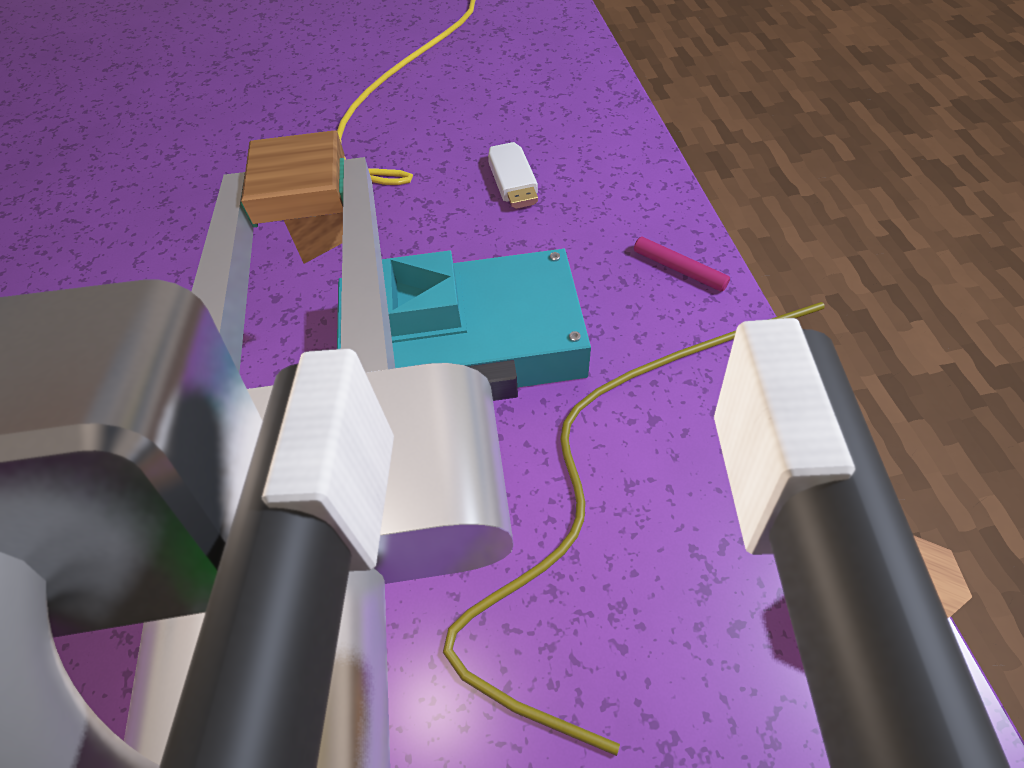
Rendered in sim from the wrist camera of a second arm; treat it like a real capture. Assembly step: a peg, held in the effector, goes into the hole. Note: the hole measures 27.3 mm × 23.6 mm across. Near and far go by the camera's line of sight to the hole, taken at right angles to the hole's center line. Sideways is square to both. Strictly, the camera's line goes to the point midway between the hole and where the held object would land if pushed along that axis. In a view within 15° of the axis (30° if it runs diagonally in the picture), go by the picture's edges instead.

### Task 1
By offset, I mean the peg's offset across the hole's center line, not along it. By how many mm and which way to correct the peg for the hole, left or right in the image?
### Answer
27 mm right

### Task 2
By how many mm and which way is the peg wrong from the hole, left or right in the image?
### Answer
27 mm left

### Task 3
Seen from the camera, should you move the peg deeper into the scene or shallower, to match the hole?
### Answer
Shallower

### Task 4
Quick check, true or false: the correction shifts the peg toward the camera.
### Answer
True
